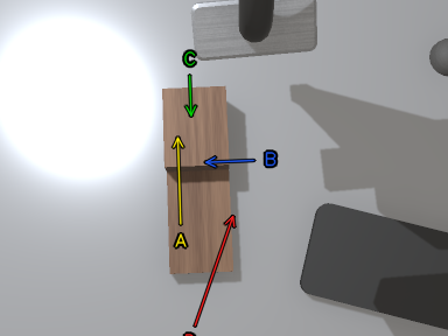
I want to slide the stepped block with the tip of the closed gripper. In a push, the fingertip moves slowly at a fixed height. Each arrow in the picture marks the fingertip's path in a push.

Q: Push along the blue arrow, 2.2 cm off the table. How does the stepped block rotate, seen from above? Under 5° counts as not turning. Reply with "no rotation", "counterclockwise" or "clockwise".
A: no rotation

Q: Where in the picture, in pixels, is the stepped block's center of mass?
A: (197, 163)

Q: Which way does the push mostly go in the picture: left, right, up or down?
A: left

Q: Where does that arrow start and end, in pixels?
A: From (254, 160) to (206, 162)
